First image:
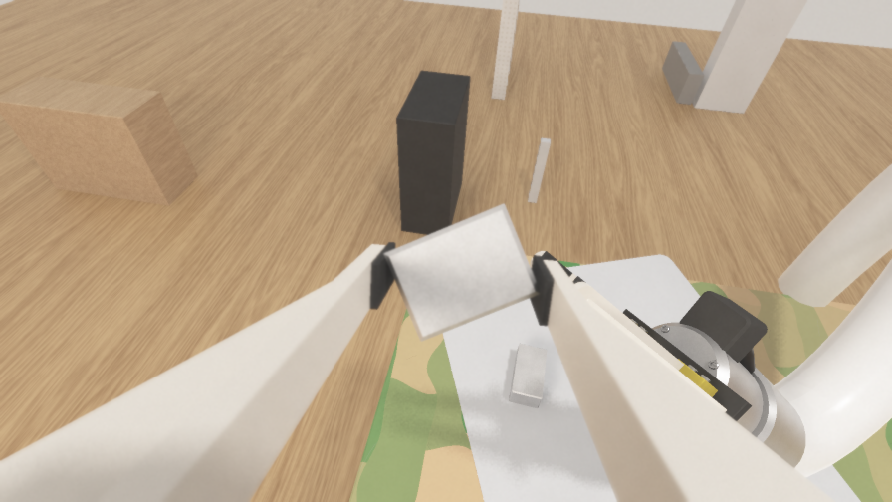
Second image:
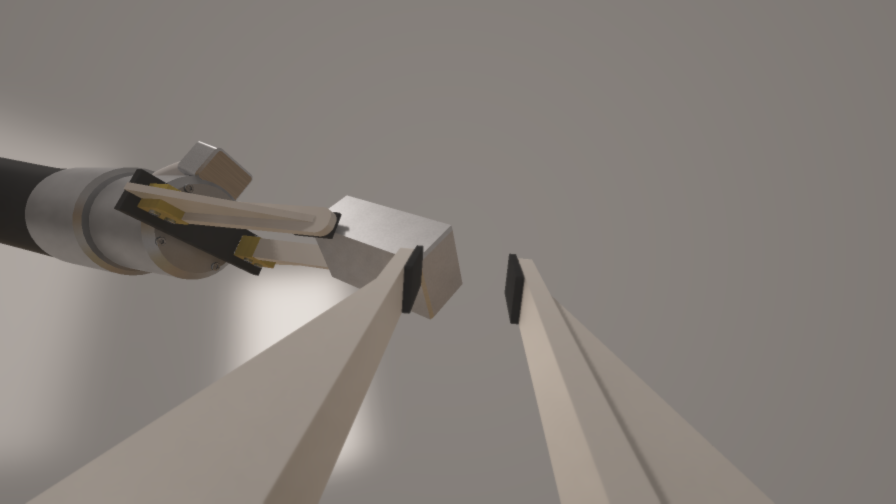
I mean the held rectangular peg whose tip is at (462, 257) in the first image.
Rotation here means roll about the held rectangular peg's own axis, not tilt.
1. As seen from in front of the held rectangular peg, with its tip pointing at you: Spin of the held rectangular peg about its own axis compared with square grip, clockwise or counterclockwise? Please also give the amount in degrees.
clockwise, 28 degrees
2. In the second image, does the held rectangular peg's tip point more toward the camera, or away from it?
toward
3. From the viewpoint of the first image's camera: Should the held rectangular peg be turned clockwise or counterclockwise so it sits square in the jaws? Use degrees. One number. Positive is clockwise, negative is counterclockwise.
28
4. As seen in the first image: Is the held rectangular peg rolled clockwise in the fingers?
no
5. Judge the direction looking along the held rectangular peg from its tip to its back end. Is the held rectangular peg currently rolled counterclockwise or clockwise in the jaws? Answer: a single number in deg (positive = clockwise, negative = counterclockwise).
28
